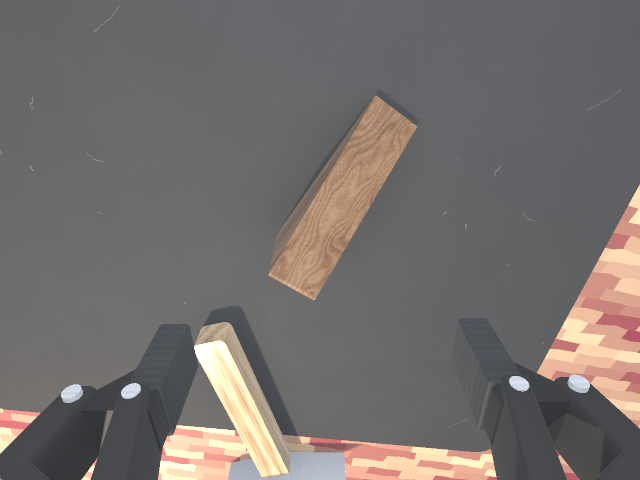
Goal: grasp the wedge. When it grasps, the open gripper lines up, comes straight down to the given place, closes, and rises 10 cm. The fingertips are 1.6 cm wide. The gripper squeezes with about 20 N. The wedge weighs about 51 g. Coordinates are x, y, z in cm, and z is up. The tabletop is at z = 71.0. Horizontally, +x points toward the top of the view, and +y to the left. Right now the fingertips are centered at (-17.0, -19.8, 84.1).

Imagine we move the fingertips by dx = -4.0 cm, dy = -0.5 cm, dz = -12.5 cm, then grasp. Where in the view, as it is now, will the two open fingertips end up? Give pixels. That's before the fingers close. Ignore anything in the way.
(263, 260) and (392, 257)

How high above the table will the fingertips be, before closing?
0.7 cm

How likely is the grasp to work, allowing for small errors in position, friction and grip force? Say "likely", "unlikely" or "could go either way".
unlikely

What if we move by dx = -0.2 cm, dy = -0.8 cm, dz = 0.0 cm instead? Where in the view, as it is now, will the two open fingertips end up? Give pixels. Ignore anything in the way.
(218, 349) and (475, 344)

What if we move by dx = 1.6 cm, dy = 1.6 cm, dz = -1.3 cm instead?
(150, 282) and (400, 277)

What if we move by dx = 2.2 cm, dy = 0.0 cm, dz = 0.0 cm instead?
(183, 291) and (464, 285)

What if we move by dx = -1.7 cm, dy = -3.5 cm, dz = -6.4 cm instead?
(306, 281) and (478, 277)
